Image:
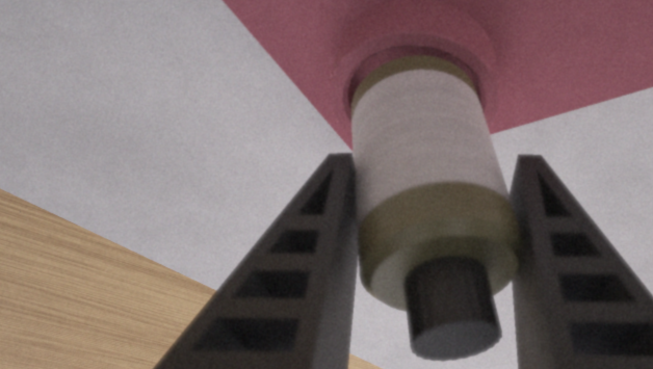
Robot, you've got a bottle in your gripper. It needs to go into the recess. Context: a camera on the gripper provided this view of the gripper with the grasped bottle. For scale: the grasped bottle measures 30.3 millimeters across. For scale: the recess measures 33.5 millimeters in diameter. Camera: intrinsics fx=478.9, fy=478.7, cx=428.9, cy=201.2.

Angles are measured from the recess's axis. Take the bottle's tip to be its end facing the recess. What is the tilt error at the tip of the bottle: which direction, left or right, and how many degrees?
Left, 8°
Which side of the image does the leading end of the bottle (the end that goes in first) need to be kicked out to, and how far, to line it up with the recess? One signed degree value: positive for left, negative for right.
-8°
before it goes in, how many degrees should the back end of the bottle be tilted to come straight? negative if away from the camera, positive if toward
-4°
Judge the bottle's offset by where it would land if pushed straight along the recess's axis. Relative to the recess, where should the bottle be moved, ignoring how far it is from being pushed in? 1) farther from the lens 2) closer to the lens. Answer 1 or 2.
1
